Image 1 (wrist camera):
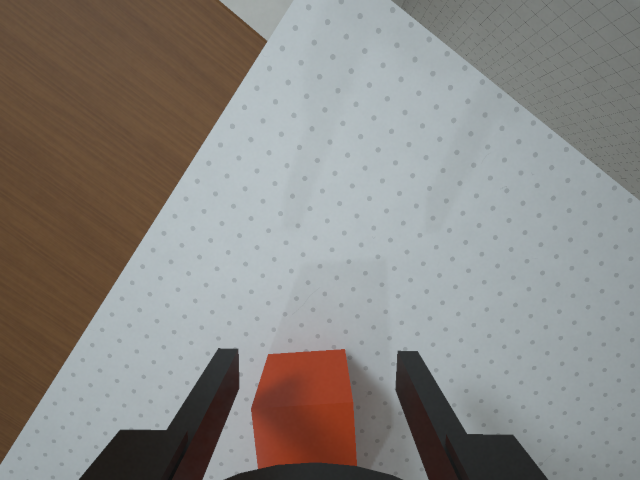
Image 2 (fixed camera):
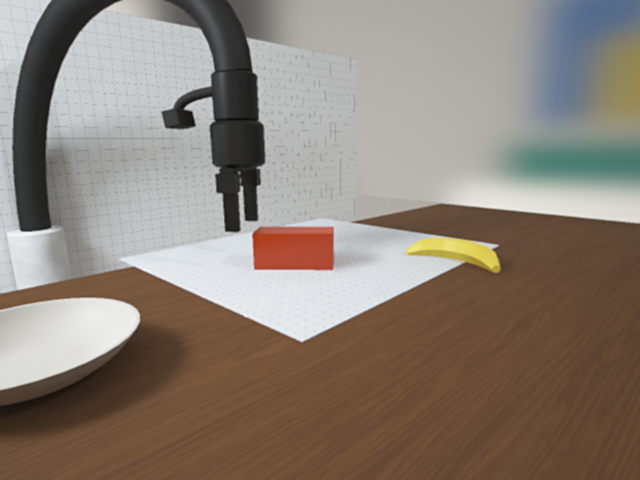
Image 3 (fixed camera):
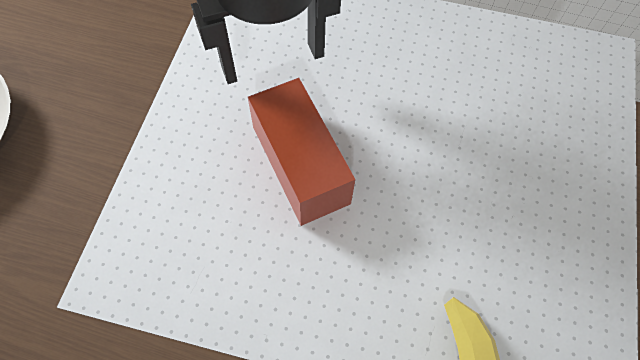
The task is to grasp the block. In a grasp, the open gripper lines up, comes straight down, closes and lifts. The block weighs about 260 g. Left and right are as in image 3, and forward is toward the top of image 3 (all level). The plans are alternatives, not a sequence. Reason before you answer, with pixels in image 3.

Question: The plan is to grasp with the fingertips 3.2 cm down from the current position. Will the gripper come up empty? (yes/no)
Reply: Open fingertips: [239, 94] and [311, 73]
Their height above the table: 2.4 cm
Way in: clear.
Between the pads: nothing. They close 1.0 cm to the side of it.
Answer: yes

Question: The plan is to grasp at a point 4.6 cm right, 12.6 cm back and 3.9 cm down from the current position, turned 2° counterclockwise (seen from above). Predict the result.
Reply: Open fingertips: [284, 223] and [361, 195]
Their height above the table: 1.7 cm
Way in: clear.
The fingers overlap it by 3.5 cm from their tips.
Width at the pads: 4.9 cm
Once gripped, the pads press on it head-on.
Weight: about 260 g
Center of mass: [300, 151], 5.4 cm horizontally from the middle of where it's gripped
The pads can hold that.
Answer: It's held firmly, and lifts cleanly.

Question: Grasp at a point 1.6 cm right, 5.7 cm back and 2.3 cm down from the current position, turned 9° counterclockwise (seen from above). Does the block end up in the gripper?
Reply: Open fingertips: [253, 147] and [325, 114]
Their height above the table: 3.3 cm
Way in: clear.
The fingers overlap it by 1.9 cm from their tips.
Width at the pads: 5.0 cm
Once gripped, the pads press on it head-on.
Weight: about 260 g
Center of mass: [300, 151], 1.9 cm horizontally from the middle of where it's gripped
The pads can hold that.
Answer: Yes.

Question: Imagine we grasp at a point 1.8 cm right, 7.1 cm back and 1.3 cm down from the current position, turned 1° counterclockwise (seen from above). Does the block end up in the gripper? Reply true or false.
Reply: Open fingertips: [252, 152] and [331, 126]
Their height above the table: 4.3 cm
Way in: clear.
The fingers overlap it by 0.9 cm from their tips.
Width at the pads: 5.0 cm
Once gripped, the pads press on it head-on.
Weight: about 260 g
Center of mass: [300, 151], 0.5 cm horizontally from the middle of where it's gripped
The pads can hold that.
Answer: true

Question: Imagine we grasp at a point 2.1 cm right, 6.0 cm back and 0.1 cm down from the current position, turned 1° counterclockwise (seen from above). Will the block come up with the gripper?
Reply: Open fingertips: [255, 133] and [334, 107]
Their height above the table: 5.5 cm
Way in: clear.
Between the pads: nothing. They close 0.3 cm short of it.
Answer: No

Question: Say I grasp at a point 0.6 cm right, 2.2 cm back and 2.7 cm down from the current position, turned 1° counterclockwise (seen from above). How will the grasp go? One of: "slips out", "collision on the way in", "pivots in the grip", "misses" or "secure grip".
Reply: Open fingertips: [243, 112] and [316, 88]
Their height above the table: 3.0 cm
Way in: clear.
The fingers overlap it by 2.3 cm from their tips.
Width at the pads: 4.9 cm
Once gripped, the pads press on it head-on.
Weight: about 260 g
Center of mass: [300, 151], 5.3 cm horizontally from the middle of where it's gripped
The pads can hold that.
Answer: secure grip
